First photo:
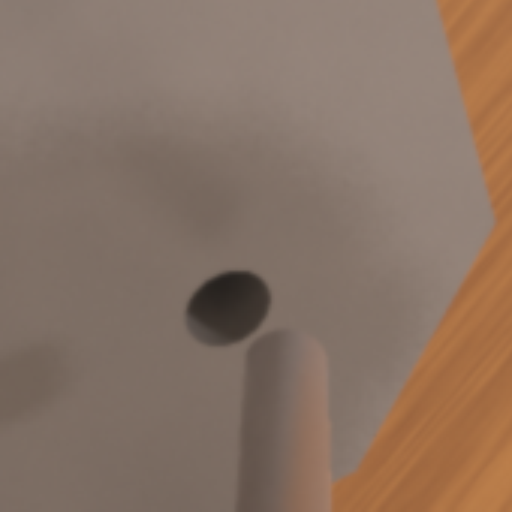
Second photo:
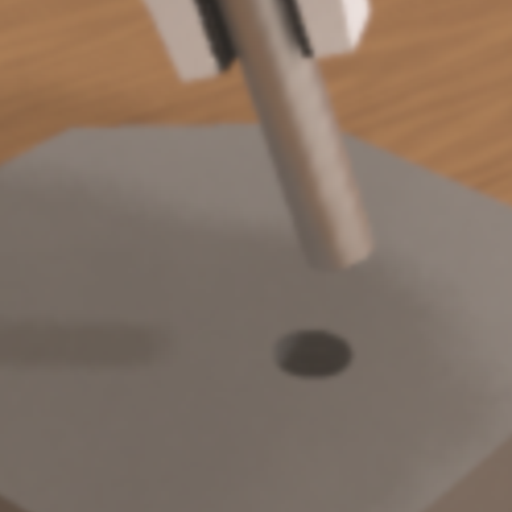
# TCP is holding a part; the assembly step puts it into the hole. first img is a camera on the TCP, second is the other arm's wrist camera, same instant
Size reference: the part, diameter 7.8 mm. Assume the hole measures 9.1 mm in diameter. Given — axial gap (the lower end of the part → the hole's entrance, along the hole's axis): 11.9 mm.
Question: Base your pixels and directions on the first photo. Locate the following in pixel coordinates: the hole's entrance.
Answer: [228, 308]
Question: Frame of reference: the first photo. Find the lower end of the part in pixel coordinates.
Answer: [285, 360]
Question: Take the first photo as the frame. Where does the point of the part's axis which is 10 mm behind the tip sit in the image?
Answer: [284, 441]
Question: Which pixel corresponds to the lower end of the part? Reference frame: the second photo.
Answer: [340, 254]
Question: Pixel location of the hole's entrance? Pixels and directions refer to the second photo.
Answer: [312, 353]
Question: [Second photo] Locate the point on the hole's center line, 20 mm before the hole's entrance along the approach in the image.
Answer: [318, 203]
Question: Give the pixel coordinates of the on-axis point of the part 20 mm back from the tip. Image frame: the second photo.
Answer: [288, 94]
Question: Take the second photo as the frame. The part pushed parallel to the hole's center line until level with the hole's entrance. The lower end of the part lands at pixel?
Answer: [336, 341]
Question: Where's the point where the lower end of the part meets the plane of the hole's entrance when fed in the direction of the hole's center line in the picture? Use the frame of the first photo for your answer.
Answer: [249, 281]
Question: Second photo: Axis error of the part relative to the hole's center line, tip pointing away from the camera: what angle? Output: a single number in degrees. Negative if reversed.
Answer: -4
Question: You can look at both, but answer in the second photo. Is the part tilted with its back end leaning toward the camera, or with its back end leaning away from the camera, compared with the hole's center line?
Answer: Away
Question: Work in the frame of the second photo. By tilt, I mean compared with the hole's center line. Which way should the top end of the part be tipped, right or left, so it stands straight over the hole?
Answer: It should be tipped right.
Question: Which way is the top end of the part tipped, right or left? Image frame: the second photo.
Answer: It's tipped left.
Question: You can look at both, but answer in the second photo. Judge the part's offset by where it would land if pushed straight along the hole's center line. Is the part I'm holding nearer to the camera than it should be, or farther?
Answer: It's farther than it should be.
